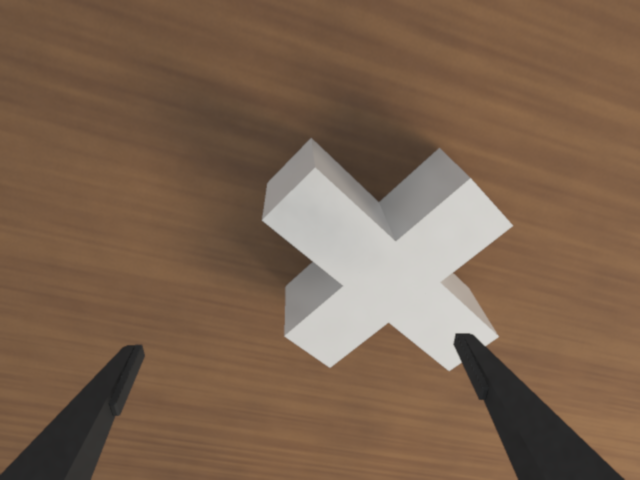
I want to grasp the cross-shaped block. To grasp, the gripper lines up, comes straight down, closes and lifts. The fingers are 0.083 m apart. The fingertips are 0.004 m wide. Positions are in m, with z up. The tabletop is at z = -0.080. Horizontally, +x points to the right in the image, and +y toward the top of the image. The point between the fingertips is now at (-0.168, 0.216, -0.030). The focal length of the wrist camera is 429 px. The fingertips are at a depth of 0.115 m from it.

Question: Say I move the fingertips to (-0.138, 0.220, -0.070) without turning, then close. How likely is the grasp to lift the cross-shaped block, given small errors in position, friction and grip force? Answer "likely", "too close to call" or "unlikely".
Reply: likely

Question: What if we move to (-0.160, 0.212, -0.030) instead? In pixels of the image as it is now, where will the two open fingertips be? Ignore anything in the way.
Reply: (175, 359) and (477, 348)

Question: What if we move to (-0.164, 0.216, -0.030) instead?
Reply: (159, 348) and (467, 337)

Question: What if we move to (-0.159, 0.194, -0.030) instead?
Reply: (189, 406) and (470, 394)

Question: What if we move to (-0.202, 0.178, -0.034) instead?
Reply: (61, 438) and (328, 426)
